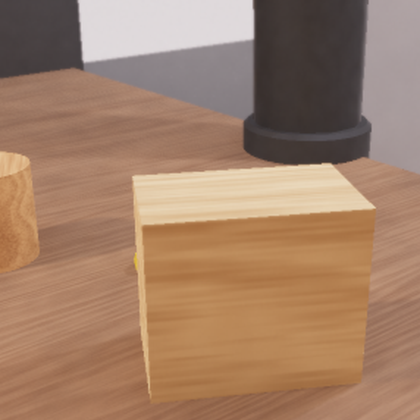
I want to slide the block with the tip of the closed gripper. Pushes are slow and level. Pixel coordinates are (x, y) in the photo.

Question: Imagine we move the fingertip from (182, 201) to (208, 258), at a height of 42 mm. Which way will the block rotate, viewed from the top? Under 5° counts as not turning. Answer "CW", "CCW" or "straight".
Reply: CCW
